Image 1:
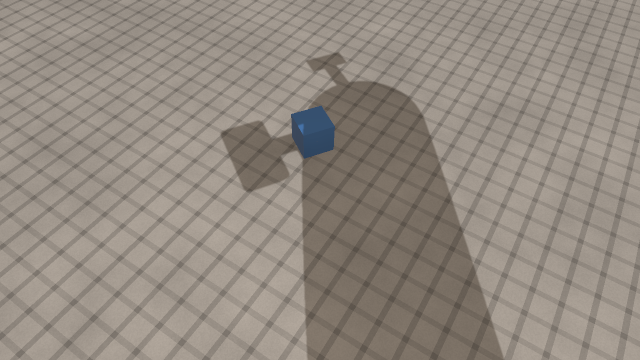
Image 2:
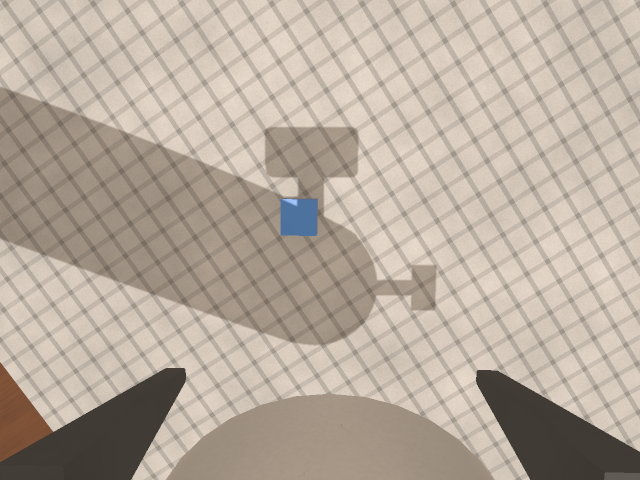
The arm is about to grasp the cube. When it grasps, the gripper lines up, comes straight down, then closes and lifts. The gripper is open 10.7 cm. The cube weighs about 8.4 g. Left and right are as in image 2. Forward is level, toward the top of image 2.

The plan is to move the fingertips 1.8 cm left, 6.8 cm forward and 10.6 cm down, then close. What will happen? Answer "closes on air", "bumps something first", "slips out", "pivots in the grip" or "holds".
closes on air

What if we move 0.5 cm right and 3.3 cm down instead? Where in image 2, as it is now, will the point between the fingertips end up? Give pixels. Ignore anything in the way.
[340, 342]

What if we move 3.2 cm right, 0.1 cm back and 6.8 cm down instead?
[391, 321]

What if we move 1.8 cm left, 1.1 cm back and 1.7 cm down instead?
[287, 381]

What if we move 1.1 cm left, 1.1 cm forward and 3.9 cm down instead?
[304, 313]

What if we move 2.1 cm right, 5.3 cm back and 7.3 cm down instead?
[368, 408]

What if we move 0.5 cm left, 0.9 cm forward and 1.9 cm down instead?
[317, 334]

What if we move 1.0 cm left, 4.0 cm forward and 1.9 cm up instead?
[299, 280]

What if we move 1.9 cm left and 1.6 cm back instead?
[277, 415]
